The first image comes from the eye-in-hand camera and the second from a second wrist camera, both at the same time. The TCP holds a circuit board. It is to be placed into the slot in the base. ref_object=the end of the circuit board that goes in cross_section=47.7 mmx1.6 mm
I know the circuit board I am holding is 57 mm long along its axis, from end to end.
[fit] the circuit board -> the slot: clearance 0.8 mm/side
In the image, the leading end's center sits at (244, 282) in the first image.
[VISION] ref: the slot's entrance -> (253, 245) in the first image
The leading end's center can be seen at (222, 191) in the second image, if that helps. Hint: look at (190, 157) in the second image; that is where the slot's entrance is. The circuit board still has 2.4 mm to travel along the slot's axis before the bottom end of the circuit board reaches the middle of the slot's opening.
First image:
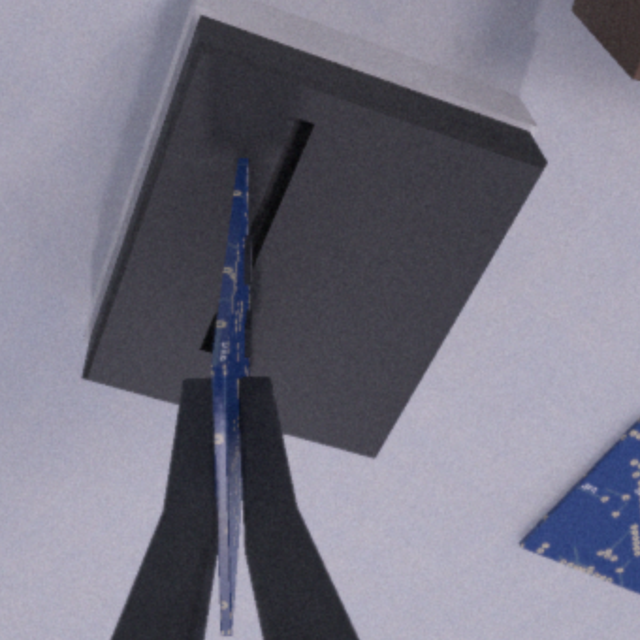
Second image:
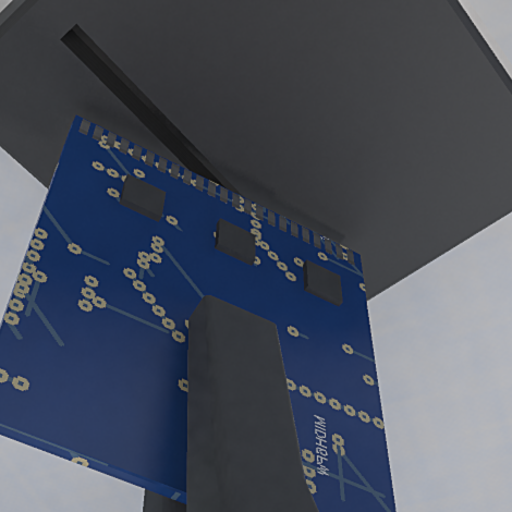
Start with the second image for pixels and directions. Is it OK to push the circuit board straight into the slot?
Not yet. Tilt the circuit board's back end 2 deg right and 2 deg closer to the camera, pivoting on its leading end. Turn it 21 deg clockwise, as seen from its back end. Shift the circuit board 5 mm left and 4 mm closer to the camera. Then push it straight in.
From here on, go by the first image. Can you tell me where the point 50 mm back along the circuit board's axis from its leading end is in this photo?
(226, 479)
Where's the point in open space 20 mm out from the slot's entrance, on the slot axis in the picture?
(254, 309)
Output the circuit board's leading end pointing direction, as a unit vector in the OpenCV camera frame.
[0.05, -0.54, 0.84]
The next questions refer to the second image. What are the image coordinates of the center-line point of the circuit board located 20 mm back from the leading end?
(216, 274)
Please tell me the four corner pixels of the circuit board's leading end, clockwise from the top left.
(79, 115), (357, 252), (351, 259), (74, 124)
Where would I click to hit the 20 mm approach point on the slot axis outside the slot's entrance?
(186, 231)
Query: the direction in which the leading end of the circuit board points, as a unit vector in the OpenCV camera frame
[0.06, -0.66, 0.75]
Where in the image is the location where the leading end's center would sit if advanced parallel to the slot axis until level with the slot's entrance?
(222, 183)
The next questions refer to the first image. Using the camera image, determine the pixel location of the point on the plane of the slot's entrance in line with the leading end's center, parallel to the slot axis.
(244, 275)
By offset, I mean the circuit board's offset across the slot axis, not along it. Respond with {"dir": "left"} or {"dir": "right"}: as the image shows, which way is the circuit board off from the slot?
{"dir": "left"}
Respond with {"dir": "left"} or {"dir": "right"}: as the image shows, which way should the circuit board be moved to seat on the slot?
{"dir": "right"}
